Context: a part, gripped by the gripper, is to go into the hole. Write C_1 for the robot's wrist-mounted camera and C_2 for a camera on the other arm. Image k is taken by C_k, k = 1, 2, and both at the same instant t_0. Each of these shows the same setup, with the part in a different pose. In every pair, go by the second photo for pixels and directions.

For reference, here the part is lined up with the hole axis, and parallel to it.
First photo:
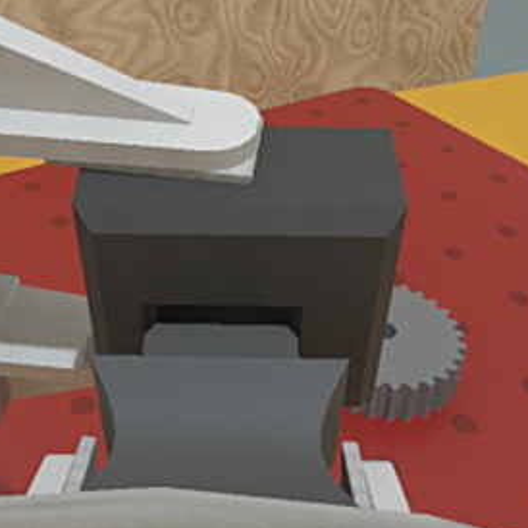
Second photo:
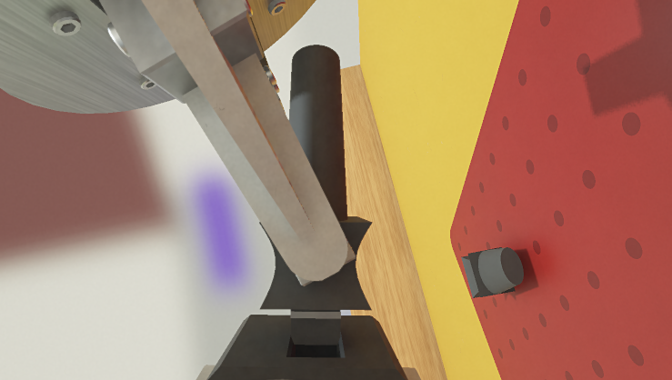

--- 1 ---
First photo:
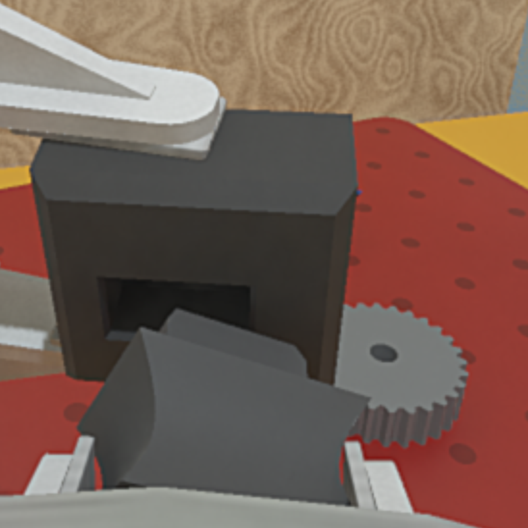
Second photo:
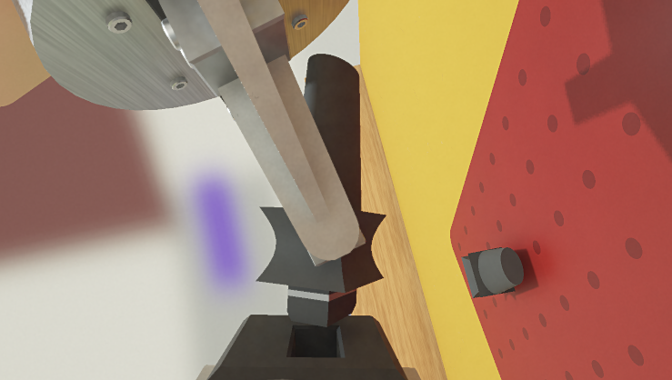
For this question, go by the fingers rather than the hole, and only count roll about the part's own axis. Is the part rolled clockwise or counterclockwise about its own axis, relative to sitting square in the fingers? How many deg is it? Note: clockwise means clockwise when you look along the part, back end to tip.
25° clockwise

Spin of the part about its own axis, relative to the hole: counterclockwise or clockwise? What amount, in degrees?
25° clockwise

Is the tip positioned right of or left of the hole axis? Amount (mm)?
1.7 mm right

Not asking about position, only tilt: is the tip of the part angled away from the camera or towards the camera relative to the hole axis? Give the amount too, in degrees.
3° towards
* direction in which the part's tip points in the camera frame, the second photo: [-0.05, 1.00, -0.01]

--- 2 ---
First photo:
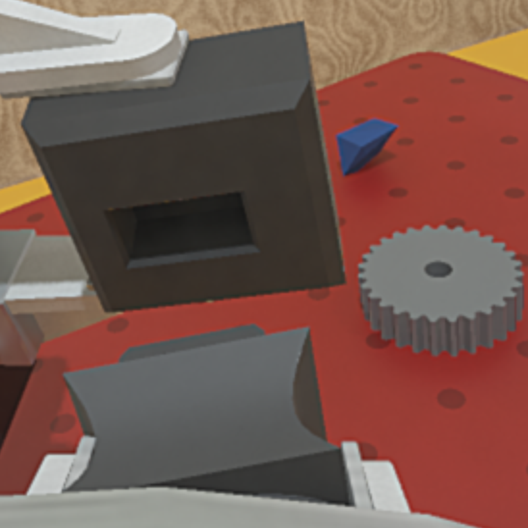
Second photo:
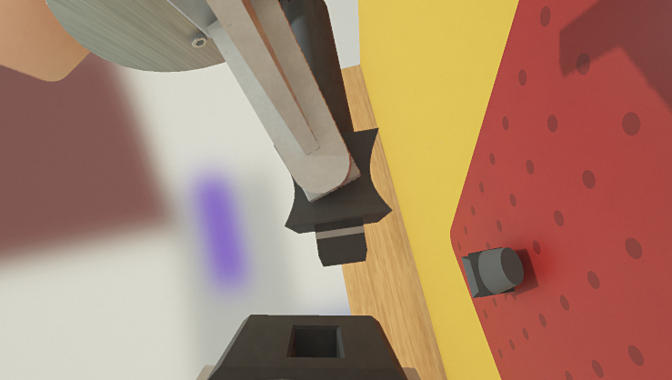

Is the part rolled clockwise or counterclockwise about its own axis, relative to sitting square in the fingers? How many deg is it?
10° counterclockwise

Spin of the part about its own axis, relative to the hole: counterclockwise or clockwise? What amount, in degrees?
2° clockwise

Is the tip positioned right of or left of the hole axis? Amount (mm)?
6.4 mm right

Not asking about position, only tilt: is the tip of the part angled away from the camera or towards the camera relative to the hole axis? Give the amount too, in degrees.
8° towards
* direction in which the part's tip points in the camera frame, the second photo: [0.14, 0.99, -0.10]

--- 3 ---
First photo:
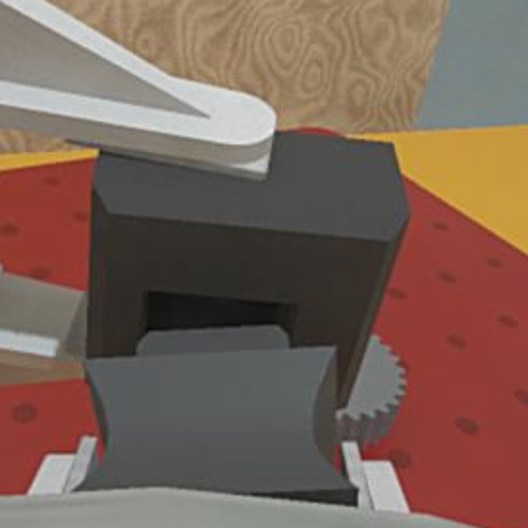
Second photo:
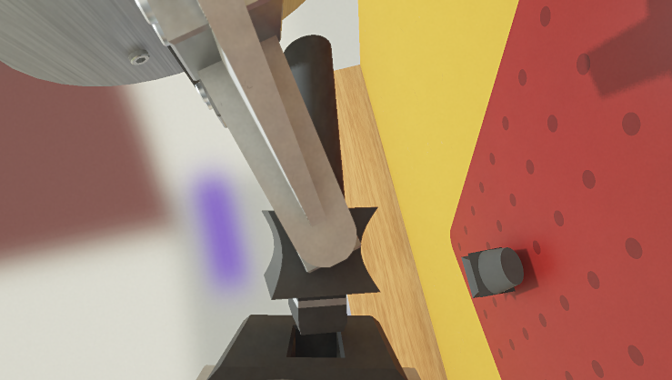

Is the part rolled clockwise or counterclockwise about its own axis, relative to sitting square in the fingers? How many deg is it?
4° counterclockwise

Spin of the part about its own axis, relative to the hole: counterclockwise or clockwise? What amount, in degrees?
11° counterclockwise

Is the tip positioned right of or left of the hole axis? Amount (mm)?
0.1 mm left

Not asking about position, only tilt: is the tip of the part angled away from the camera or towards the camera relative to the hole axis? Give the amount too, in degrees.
1° towards
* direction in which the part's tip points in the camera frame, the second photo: [0.04, 1.00, 0.03]
